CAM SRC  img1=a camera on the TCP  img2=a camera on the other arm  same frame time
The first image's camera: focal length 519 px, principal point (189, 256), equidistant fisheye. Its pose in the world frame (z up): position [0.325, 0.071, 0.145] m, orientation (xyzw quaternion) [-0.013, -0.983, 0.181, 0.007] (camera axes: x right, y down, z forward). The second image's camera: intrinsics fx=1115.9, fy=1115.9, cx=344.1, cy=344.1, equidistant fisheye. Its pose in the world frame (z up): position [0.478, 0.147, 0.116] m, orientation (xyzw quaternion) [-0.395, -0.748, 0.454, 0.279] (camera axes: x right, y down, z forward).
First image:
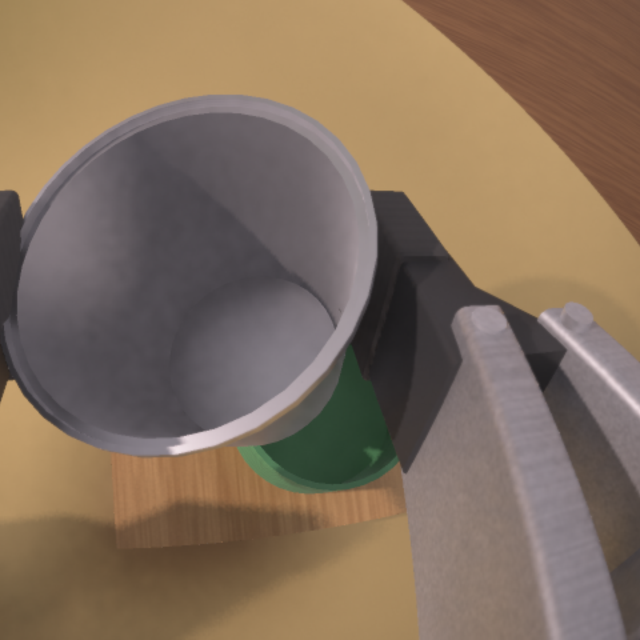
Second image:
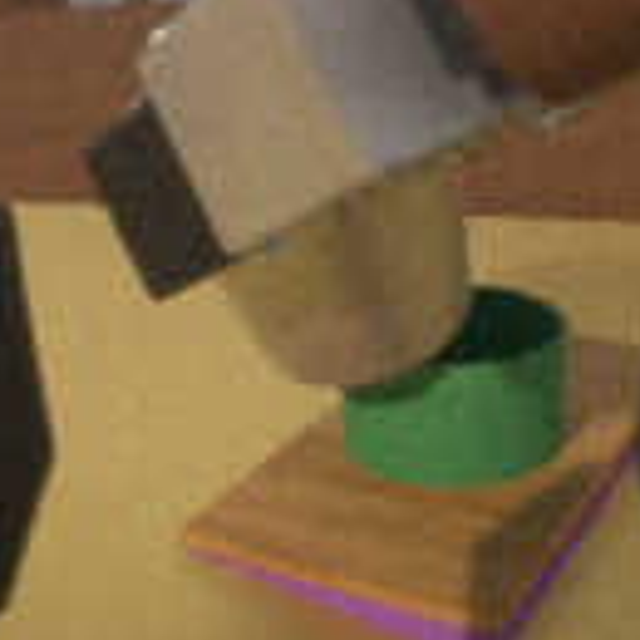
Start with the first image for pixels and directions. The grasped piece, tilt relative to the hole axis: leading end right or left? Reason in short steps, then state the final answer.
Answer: Leading end at (251, 356)
50 mm back along its center line: (164, 245)
If it were straight, that would be at (291, 251)
The difference has a component of 125.0 px left
At about 7.12 px/mm, that's 125.0 / 7.12 = 17.6 mm
Its rear end leans asin(17.6 / 50) = 21° that way, so its leading end points right
=> right
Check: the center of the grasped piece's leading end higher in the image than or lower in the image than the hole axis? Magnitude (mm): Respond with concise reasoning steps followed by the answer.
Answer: Leading end at (251, 356), hole at (334, 392)
Gap along the axis ≈ 7.5 mm
Pushed straight in, it lands at (248, 364)
Its miss has a component of 30.8 px up in the image
Scale that way ≈ 4.04 px/mm
Offset = 30.8 / 4.04 = 7.6 mm
=> 7.6 mm higher
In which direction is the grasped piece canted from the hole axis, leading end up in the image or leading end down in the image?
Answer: down
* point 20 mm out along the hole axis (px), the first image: (359, 371)
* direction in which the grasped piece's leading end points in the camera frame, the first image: [0.35, 0.48, 0.80]
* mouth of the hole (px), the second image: (453, 322)
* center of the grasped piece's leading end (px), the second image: (365, 313)
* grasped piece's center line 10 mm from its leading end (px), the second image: (350, 272)
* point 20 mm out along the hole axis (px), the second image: (452, 227)
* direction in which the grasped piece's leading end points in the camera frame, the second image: [0.28, 0.75, 0.59]
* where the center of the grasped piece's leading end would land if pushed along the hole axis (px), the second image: (366, 350)
